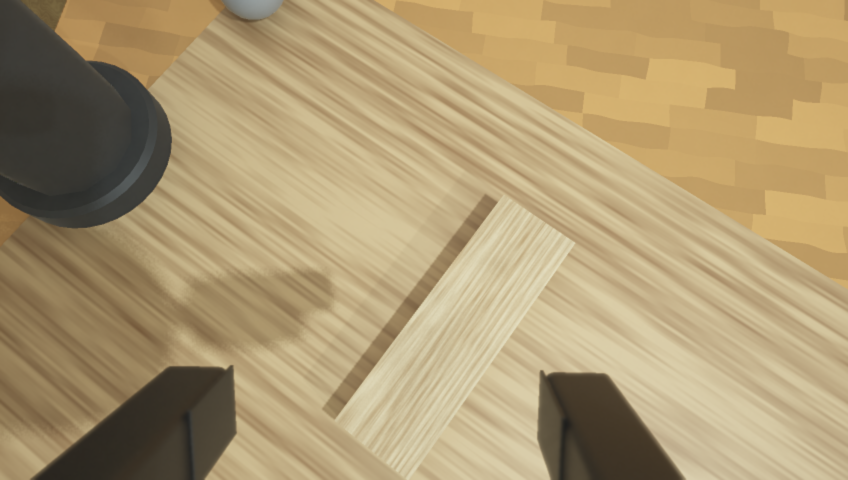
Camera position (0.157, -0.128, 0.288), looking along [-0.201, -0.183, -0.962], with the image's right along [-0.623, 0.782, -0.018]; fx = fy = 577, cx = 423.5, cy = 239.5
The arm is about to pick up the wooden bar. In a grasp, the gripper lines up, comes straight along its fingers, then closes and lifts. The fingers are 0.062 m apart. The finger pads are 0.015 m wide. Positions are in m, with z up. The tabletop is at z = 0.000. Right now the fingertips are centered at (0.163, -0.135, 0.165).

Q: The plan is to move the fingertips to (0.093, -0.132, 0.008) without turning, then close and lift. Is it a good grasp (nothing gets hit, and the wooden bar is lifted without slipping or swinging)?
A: No.

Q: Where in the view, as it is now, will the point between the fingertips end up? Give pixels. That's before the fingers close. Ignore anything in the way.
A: (508, 291)

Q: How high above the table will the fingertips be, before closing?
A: 0.008 m
